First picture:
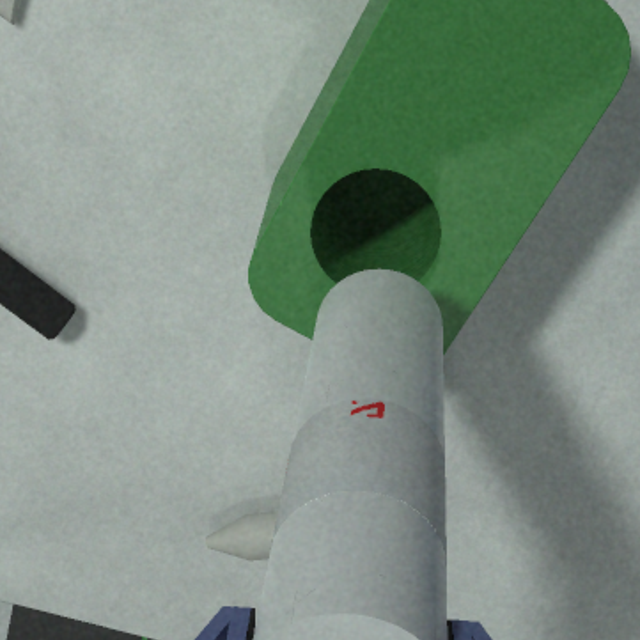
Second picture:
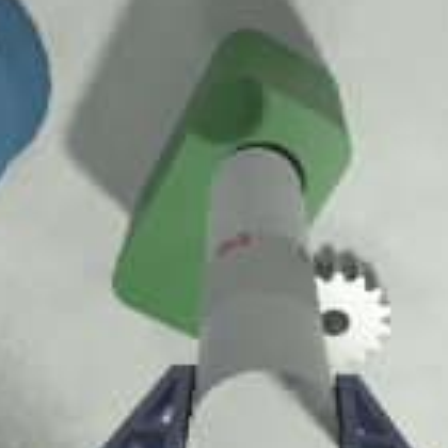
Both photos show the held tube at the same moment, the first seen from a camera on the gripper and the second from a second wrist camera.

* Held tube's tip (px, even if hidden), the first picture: [379, 327]
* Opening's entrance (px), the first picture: [375, 234]
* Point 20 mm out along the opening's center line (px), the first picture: [374, 264]
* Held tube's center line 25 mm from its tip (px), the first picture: [374, 380]
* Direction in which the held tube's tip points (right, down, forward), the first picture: [0.05, -0.56, 0.83]
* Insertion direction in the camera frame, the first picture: [0.02, -0.54, 0.84]
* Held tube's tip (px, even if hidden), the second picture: [255, 189]
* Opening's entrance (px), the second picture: [261, 184]
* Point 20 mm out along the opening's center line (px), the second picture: [260, 209]
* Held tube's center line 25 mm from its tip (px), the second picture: [257, 224]
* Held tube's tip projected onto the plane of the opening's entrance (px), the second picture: [257, 154]
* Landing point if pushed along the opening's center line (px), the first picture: [380, 278]

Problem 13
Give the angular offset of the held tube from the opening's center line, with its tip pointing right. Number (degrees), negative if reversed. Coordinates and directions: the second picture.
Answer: -1.6

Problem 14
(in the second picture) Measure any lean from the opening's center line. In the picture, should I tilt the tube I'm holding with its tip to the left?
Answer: No

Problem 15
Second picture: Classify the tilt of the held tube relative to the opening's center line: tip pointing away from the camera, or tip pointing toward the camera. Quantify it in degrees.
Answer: 1.5° away

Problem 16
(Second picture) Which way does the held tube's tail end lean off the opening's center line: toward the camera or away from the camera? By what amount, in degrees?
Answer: 1.5° toward

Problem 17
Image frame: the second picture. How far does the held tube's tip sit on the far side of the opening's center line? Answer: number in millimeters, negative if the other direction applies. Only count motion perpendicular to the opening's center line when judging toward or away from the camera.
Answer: -10.6

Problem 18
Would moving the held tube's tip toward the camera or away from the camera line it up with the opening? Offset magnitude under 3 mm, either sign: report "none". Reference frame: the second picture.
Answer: Away

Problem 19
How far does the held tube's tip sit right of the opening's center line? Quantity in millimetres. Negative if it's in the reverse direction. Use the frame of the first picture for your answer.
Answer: 1.5

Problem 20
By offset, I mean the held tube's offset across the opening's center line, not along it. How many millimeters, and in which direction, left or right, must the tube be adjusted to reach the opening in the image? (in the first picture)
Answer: 1.5 mm, left

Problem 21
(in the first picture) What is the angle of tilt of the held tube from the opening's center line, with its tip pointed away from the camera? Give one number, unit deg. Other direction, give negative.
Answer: -1.4

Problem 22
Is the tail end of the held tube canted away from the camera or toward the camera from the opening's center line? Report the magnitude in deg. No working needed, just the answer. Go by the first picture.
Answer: 1.4° away
